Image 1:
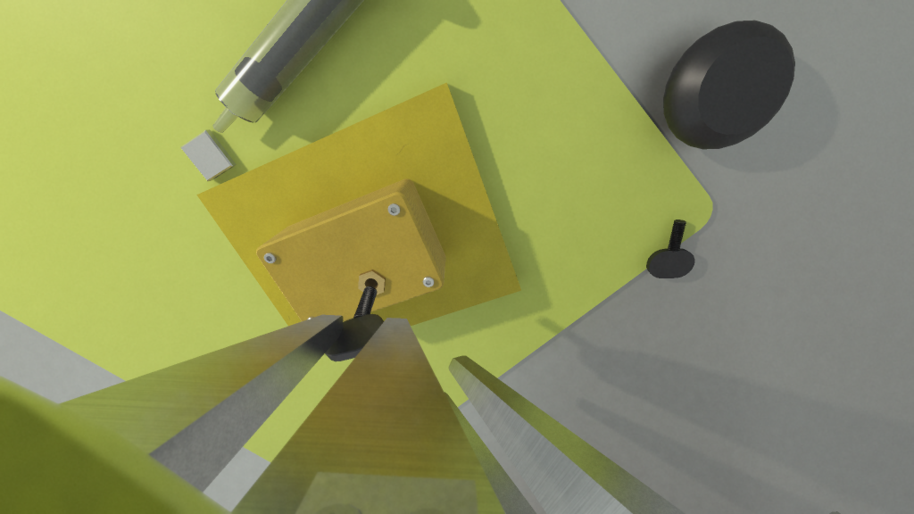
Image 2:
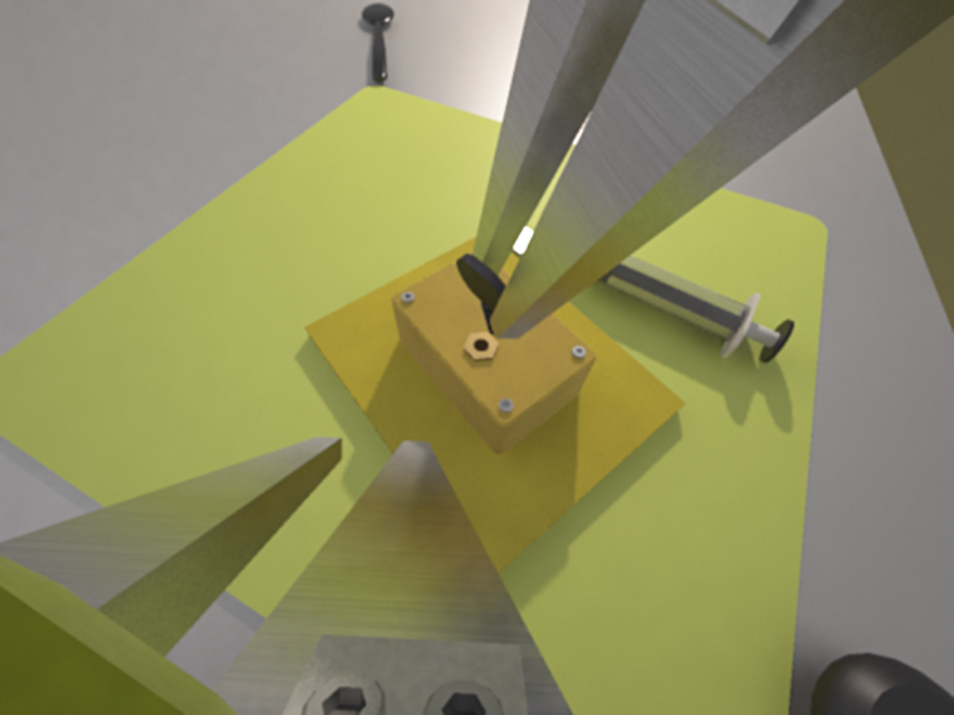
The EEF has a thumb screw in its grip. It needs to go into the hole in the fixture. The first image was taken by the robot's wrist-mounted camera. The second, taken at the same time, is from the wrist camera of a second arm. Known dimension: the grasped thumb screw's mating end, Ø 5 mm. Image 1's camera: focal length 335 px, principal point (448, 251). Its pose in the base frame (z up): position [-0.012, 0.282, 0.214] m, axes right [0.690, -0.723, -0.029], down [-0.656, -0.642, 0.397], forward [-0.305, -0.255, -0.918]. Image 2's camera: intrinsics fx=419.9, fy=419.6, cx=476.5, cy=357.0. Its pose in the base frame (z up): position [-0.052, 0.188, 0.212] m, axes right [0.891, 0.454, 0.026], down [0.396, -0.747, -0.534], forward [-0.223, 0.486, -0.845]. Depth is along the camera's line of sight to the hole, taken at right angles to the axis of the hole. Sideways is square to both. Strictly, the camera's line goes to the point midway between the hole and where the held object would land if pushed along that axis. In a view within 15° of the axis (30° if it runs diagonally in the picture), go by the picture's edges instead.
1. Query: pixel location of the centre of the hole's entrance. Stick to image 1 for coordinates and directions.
(371, 284)
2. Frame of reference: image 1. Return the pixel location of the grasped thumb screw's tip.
(370, 290)
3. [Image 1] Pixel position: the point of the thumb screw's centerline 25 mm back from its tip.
(351, 345)
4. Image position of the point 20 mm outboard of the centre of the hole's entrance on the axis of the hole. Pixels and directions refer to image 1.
(357, 312)
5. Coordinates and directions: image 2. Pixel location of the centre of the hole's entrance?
(481, 345)
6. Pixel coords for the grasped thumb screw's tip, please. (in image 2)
(496, 329)
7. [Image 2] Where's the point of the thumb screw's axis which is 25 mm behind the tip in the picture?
(482, 277)
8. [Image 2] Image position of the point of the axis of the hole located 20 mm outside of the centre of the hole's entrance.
(483, 307)
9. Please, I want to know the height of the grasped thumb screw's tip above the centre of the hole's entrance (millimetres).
11.3 mm
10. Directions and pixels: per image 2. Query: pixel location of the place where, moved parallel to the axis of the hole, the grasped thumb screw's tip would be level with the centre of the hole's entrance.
(493, 349)
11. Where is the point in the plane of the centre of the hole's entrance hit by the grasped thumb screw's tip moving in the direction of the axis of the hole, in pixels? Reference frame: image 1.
(377, 276)
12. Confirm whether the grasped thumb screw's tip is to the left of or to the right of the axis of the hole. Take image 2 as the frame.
right
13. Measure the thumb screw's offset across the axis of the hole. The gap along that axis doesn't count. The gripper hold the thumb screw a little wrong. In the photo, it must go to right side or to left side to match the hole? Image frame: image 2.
Left side
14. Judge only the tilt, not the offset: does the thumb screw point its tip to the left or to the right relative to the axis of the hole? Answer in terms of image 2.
right
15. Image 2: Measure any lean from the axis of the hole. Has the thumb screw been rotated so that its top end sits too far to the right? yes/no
no
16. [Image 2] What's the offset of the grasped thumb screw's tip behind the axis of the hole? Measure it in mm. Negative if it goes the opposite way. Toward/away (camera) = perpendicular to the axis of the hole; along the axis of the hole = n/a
-1.3
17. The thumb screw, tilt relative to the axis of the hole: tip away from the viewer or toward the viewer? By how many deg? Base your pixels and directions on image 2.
away, 3°
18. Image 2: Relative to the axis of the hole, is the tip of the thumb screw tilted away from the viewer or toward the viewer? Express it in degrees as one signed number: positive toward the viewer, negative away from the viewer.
-3
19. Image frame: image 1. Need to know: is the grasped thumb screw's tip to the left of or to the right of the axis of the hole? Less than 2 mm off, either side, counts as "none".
none
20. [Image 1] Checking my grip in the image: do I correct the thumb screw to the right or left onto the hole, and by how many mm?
Left, 0.9 mm
